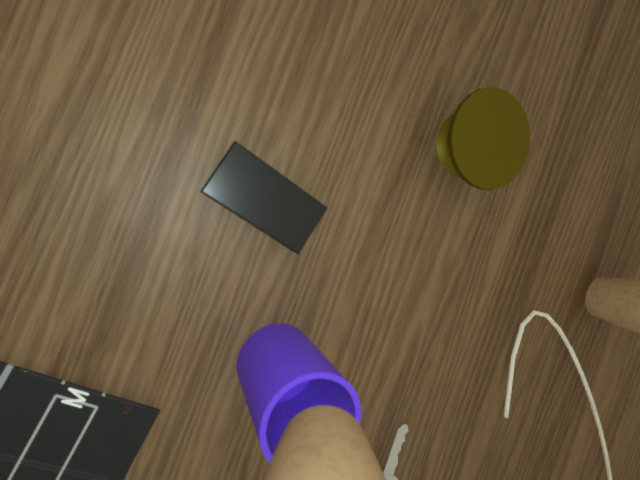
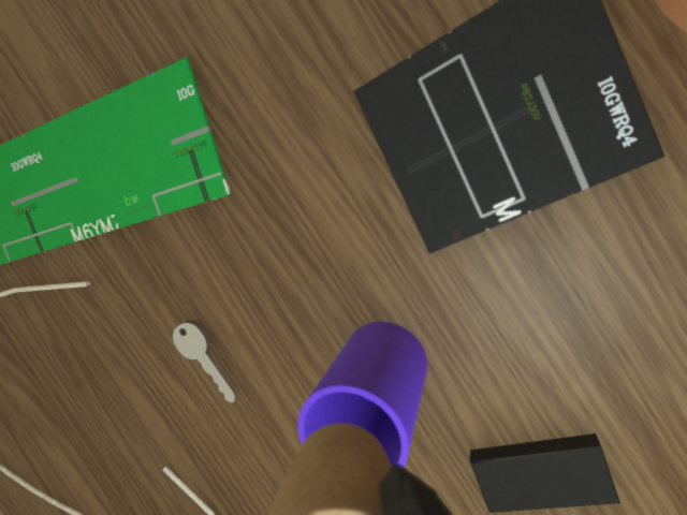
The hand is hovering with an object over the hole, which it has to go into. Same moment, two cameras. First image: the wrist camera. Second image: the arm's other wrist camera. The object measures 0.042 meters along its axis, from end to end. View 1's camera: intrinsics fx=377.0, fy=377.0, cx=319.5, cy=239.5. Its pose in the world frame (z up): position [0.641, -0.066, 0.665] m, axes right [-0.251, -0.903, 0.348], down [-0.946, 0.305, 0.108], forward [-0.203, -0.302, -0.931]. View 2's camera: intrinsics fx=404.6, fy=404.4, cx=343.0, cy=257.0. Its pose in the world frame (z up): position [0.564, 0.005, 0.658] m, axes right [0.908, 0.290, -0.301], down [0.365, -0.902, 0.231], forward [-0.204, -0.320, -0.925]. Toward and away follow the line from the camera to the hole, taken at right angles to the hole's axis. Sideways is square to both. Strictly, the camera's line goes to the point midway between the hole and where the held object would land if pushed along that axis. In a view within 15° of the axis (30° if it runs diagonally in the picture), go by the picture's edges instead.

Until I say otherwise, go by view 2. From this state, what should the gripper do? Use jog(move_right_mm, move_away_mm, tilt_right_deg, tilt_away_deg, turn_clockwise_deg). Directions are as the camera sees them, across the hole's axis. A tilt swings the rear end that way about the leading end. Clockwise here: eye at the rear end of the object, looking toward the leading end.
jog(-1.2, 1.1, -11, 19, 0)

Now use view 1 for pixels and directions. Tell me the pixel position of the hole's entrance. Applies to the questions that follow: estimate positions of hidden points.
[312, 424]

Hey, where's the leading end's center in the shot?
[323, 449]

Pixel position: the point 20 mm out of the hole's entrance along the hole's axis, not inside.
[336, 465]

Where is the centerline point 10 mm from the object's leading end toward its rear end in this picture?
[324, 470]

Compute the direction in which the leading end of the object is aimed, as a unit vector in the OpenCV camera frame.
[0.01, -0.01, 1.00]

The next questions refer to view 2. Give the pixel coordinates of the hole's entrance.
[350, 438]

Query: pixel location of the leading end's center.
[341, 470]

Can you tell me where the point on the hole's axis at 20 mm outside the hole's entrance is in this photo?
[328, 488]

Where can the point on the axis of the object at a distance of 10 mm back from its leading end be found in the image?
[341, 491]

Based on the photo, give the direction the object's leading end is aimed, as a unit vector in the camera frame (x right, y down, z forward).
[0.01, -0.01, 1.00]

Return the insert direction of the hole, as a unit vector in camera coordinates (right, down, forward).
[0.30, -0.23, 0.93]

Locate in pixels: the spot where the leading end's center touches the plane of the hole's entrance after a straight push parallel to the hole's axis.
[355, 437]

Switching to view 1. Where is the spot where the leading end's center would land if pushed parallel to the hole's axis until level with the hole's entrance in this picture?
[308, 422]

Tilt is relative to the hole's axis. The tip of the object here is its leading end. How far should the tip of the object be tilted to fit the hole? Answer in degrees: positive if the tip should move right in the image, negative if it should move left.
-15°

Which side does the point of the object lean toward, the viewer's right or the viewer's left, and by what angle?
The viewer's right, 15°
